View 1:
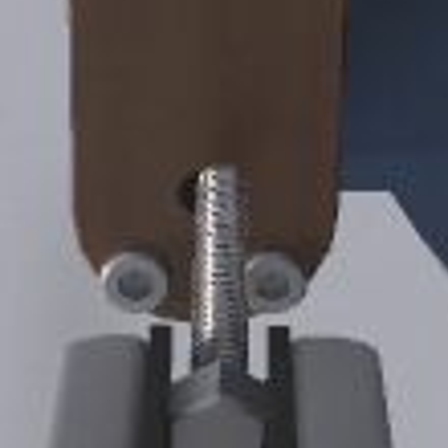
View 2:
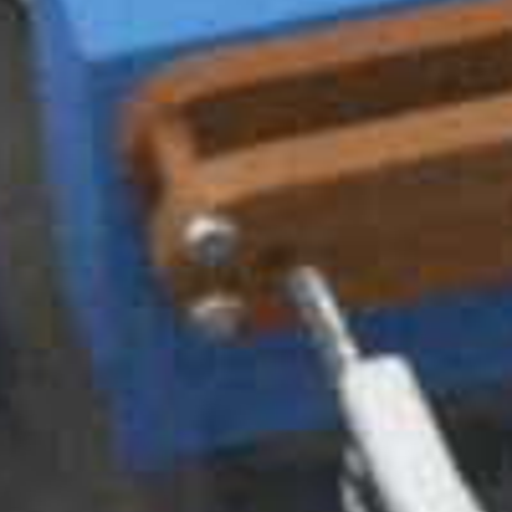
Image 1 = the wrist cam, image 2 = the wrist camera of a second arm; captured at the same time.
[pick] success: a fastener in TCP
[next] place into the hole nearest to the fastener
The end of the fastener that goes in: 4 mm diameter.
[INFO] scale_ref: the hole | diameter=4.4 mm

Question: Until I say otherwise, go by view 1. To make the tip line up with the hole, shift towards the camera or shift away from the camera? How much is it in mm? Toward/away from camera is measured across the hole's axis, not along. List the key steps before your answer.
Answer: View 1: tip at (222, 183), hole at (203, 193)
View 2: tip at (305, 279), hole at (276, 259)
Let g be the gap along the axis, d the offset away from view 1's camera, and s the offset to the right in view 1
s ≈ 1.5 mm
In view 1 it looks -0.8 mm out along the axis: 0.52 g + 0.85 d - 0.01 s = -0.8
In view 2 it looks 3.4 mm out along the axis: 0.7 g - 0.19 d + 0.69 s = 3.4
Solving: g = 2.7 mm, d = -2.6 mm
So: Away, 2.6 mm
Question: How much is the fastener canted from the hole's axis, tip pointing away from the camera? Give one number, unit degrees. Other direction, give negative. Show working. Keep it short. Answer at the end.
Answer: Tip at (222, 183)
30 mm back along its center line: (217, 438)
If it were straight, that would be at (217, 438)
The difference has a component of 0.0 px towards the camera
At about 13.26 px/mm, that's 0.0 / 13.26 = 0.0 mm
Its rear end leans asin(0.0 / 30) = 0° that way
So: 0
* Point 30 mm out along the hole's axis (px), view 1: (194, 443)
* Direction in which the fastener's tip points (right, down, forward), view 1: [-0.03, -0.31, 0.95]
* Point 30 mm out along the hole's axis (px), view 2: (355, 444)
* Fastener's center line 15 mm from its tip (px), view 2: (344, 368)
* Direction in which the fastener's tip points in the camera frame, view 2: [-0.27, -0.57, 0.77]
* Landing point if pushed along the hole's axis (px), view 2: (298, 264)
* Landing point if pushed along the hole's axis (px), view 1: (222, 166)
